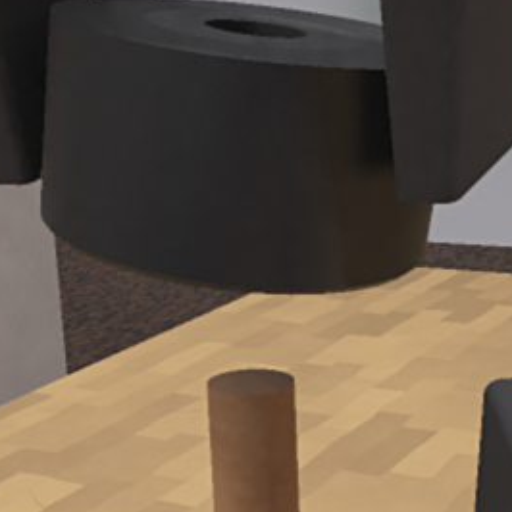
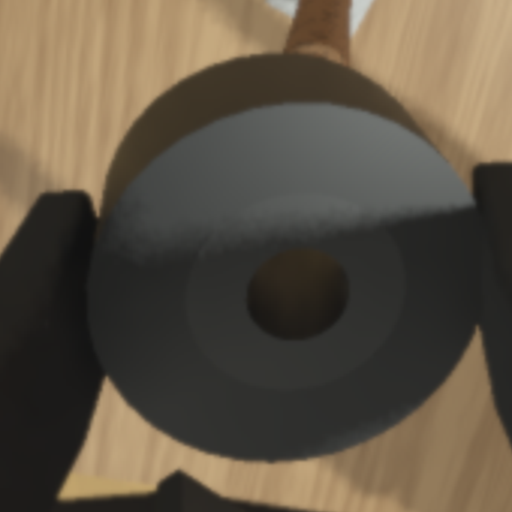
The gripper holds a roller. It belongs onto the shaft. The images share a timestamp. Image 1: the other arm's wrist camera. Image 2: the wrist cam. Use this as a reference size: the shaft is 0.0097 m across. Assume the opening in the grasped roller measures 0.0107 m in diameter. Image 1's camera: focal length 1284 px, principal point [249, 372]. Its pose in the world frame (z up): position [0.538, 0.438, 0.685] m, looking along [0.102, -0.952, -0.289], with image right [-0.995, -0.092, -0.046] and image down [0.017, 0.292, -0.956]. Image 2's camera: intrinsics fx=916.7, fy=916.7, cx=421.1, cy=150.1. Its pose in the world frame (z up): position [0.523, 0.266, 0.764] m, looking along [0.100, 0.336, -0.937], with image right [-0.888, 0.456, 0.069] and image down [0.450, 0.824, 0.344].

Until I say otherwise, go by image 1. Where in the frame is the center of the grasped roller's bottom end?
[233, 231]
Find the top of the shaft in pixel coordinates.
[250, 381]
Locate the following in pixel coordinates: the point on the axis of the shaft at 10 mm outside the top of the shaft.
[246, 292]
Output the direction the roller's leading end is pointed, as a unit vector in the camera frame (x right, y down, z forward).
[-0.11, 0.92, 0.38]
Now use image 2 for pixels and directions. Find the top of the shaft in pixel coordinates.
[299, 171]
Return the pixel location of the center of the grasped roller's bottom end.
[276, 213]
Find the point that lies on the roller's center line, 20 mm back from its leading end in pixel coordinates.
[296, 288]
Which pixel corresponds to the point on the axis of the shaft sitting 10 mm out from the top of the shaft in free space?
[295, 199]
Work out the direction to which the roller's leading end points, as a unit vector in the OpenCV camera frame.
[-0.25, -0.33, 0.91]
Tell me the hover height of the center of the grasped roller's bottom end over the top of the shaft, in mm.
16.4 mm
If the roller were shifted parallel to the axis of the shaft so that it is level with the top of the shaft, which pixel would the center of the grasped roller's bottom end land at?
[285, 165]
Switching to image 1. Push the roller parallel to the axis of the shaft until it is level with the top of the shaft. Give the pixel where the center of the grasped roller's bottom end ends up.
[240, 377]
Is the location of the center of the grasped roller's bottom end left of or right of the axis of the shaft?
Left
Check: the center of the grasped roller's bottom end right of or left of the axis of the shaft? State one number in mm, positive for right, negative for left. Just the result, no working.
-1.1
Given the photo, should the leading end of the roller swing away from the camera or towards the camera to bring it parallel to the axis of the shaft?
Towards
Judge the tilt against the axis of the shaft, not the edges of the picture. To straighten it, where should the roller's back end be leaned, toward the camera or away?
It should be leaned away from the camera.
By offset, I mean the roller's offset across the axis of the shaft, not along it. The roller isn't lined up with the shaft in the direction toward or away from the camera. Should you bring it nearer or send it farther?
Nearer
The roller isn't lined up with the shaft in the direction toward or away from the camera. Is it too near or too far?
Too far
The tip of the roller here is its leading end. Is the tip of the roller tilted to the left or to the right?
The tip is tilted to the left.
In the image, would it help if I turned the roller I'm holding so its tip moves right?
Yes
